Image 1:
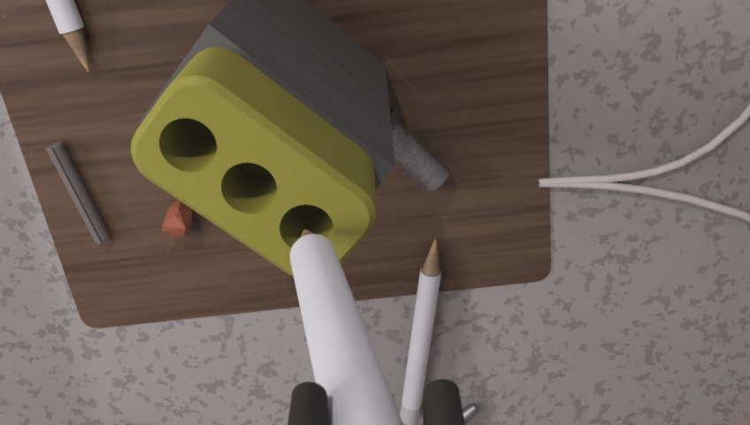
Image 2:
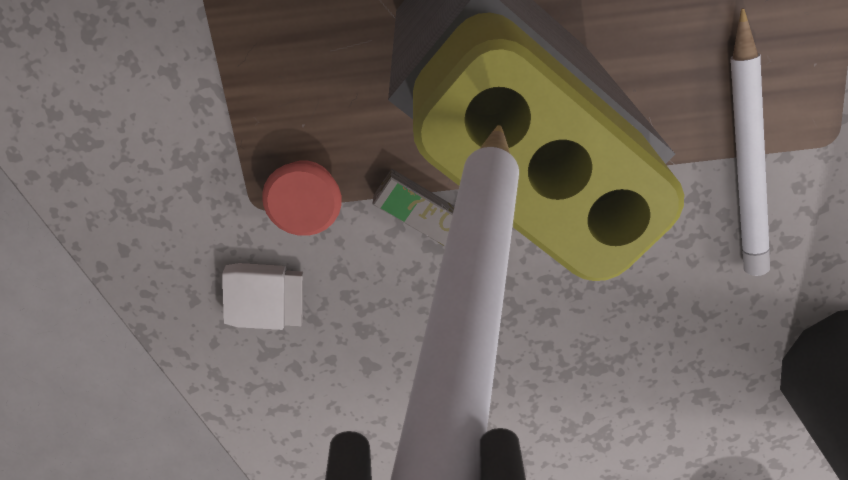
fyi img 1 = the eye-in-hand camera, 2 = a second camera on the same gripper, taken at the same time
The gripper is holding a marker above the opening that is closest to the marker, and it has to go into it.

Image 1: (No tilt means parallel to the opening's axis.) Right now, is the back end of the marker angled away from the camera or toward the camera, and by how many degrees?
Toward the camera, 10.8 degrees
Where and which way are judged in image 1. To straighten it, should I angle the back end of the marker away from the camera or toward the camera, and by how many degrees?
Away from the camera, 10.8 degrees
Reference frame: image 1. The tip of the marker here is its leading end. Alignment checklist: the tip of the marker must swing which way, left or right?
right
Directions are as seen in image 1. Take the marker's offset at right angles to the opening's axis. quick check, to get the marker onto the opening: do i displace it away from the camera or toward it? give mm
away from the camera, 0.9 mm
